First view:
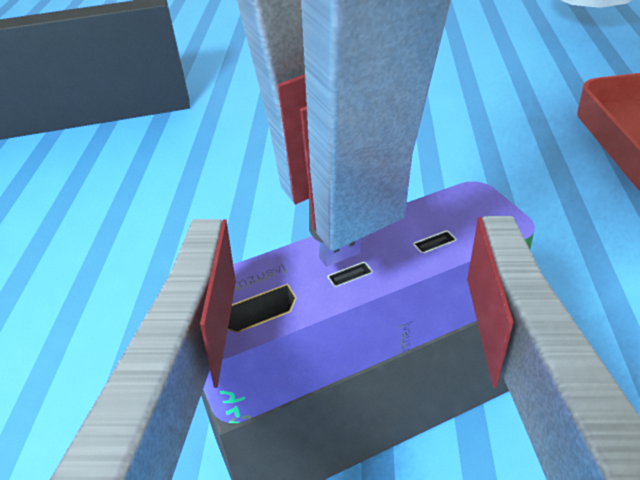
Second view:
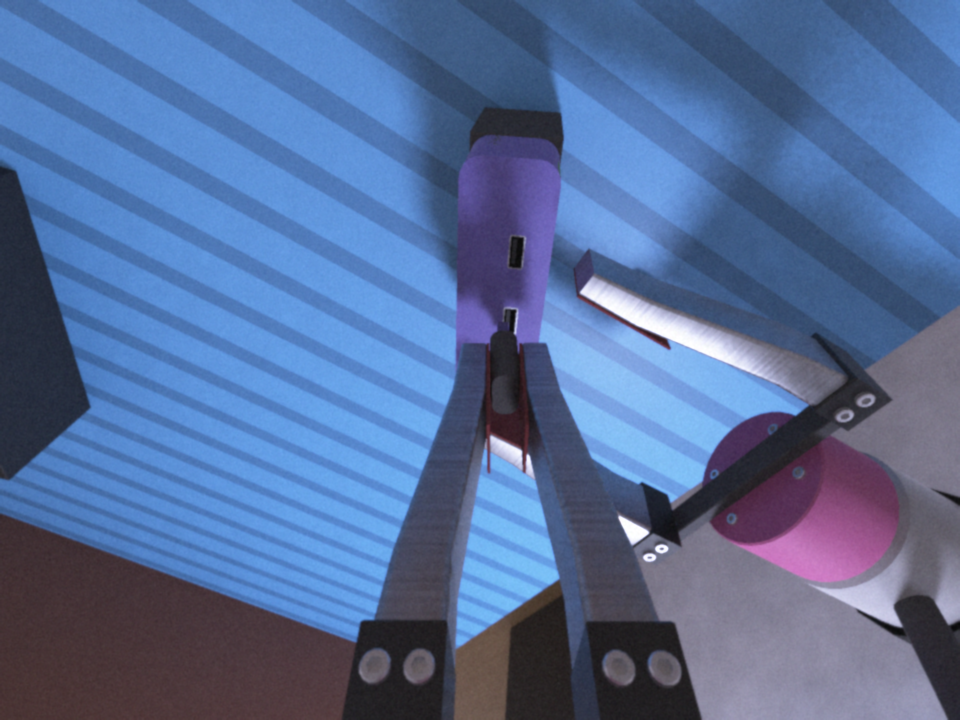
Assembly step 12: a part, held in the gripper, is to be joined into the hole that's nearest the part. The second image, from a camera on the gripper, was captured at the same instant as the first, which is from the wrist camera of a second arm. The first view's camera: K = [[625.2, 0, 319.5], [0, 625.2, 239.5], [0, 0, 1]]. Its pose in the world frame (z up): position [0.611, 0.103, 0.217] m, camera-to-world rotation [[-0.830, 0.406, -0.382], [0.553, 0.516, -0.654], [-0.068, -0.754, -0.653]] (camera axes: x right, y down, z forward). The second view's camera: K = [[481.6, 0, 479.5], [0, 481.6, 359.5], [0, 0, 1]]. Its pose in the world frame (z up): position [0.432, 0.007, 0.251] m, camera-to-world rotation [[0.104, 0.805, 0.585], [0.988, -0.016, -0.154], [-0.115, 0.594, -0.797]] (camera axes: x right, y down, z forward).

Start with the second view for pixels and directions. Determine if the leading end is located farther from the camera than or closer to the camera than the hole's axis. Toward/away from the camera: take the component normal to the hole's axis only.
Farther
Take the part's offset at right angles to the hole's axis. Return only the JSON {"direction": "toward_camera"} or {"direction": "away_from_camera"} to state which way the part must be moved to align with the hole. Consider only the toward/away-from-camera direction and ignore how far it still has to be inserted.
{"direction": "toward_camera"}
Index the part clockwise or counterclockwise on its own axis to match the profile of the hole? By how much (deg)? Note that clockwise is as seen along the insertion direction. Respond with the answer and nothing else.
Clockwise, 4 degrees
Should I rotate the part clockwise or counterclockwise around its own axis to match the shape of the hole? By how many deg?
Clockwise, 4 degrees
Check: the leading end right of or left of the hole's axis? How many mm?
Left, 2 mm
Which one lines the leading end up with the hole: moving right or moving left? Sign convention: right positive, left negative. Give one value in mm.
2
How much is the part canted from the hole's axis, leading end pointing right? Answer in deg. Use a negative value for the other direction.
-5
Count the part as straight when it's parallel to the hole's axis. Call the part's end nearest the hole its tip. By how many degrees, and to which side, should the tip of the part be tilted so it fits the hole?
5° to the right
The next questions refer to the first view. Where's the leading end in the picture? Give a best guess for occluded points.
[339, 255]
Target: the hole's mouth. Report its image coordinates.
[350, 274]
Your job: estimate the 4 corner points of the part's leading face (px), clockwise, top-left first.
[318, 257], [353, 244], [361, 253], [326, 267]
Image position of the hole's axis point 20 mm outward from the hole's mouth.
[347, 223]
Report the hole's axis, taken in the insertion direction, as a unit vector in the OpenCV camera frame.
[0.07, 0.75, 0.65]
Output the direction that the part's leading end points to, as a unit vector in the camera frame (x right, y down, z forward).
[-0.01, 0.71, 0.71]
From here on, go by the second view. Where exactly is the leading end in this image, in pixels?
[502, 334]
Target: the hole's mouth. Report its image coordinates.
[509, 321]
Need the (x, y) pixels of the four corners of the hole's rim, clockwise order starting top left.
[504, 308], [517, 309], [514, 335], [502, 333]
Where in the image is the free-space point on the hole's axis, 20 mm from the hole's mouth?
[506, 350]
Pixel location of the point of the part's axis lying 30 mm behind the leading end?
[504, 379]
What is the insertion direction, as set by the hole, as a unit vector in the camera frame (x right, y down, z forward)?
[0.12, -0.59, 0.80]
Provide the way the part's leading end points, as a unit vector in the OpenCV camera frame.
[0.02, -0.57, 0.82]
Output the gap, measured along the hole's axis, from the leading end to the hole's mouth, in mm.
7 mm
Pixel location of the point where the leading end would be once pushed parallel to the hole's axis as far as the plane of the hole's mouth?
[503, 325]
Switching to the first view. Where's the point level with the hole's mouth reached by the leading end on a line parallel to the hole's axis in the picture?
[340, 272]
